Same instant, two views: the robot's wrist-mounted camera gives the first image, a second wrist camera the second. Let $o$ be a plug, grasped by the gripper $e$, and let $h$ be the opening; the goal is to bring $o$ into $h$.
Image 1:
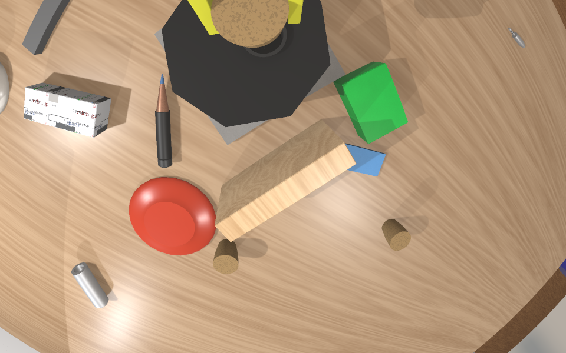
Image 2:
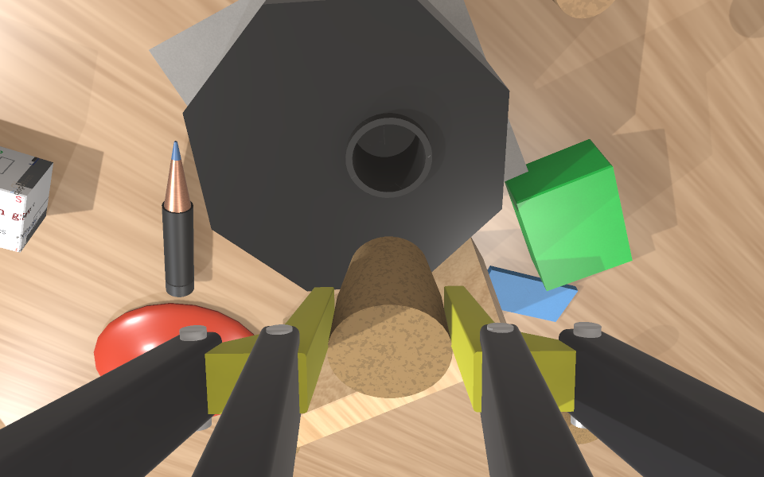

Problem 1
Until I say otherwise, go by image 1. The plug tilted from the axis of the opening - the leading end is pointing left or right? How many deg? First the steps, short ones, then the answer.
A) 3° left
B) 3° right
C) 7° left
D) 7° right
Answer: Leading end at (256, 23)
30 mm back along its center line: (250, 11)
If it were straight, that would be at (254, 10)
The difference has a component of 3.7 px left
At about 2.62 px/mm, that's 3.7 / 2.62 = 1.4 mm
Its tail end leans asin(1.4 / 30) = 3° that way, so its leading end points right
=> B
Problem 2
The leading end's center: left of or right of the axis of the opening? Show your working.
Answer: Leading end at (256, 23), opening at (263, 34)
Gap along the axis ≈ 68.3 mm
Pushed straight in, it lands at (258, 40)
Its miss has a component of 4.7 px left
Scale that way ≈ 1.41 px/mm
Offset = 4.7 / 1.41 = 3.3 mm
=> left
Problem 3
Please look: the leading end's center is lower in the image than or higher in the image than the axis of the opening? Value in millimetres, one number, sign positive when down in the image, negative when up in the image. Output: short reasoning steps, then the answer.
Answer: Leading end at (256, 23), opening at (263, 34)
Gap along the axis ≈ 68.3 mm
Pushed straight in, it lands at (258, 40)
Its miss has a component of 5.1 px down in the image
Scale that way ≈ 1.34 px/mm
Offset = 5.1 / 1.34 = 3.8 mm
=> +3.8
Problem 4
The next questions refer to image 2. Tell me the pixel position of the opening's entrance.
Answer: (389, 159)
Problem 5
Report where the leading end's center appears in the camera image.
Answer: (388, 269)
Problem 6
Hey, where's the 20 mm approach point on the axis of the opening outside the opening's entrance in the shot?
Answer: (392, 182)
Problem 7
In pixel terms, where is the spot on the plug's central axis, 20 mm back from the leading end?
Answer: (389, 315)
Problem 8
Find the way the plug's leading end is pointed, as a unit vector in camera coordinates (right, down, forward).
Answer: [0.00, -0.53, 0.85]
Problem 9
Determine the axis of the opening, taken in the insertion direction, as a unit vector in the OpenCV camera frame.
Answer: [-0.04, -0.53, 0.85]
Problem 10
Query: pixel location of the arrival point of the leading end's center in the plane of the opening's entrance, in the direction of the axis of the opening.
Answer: (379, 167)
